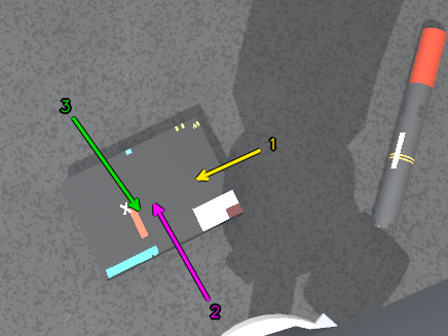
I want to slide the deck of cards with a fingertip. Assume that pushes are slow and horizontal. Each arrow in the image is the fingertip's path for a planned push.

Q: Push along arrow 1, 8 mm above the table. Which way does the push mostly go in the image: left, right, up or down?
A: left

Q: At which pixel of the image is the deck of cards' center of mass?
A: [152, 198]

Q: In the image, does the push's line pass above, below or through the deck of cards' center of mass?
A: Through it

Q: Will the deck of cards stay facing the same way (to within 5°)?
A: Yes.
